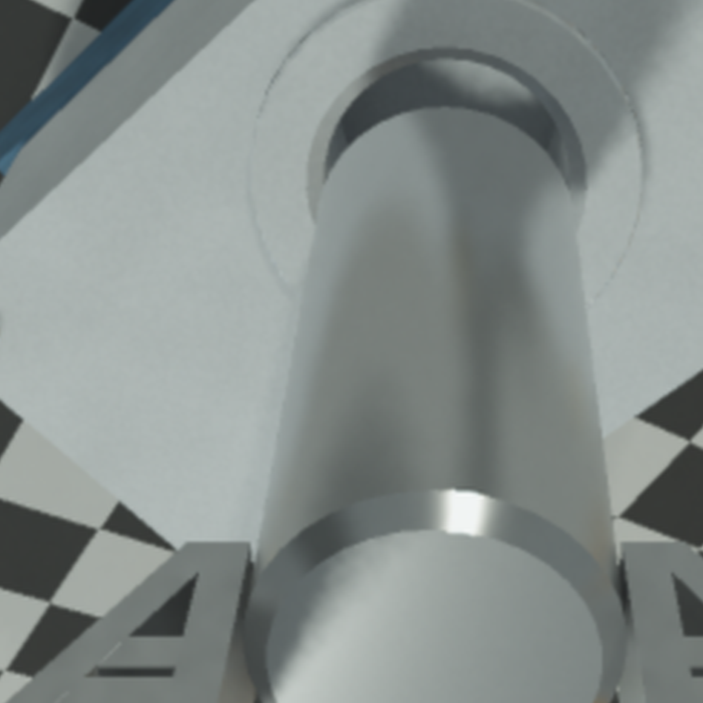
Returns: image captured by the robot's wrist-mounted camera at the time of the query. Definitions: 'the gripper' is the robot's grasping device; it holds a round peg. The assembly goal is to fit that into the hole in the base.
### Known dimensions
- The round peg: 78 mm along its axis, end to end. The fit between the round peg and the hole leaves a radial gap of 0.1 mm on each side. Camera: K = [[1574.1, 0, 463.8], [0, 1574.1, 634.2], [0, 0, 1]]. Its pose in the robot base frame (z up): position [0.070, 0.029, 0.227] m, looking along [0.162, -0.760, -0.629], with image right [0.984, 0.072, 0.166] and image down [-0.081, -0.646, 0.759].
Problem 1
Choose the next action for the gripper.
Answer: It's lined up and straight, so push it straight in.
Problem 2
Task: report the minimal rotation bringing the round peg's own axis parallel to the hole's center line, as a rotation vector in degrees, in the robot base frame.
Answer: [0, 0, 0]
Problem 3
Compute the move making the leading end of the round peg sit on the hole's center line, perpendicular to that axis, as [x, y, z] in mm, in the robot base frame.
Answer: [0.0, 0.0, 0.0]
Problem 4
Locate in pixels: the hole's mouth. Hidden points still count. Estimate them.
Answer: (446, 189)
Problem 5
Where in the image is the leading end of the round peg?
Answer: (445, 227)
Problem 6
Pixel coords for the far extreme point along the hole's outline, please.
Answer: (443, 302)
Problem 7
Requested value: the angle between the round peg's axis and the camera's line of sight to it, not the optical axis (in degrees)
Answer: 24°
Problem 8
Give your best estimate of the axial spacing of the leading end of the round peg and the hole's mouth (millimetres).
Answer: 10.8 mm
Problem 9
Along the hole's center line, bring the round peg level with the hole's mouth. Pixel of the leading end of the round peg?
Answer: (446, 189)
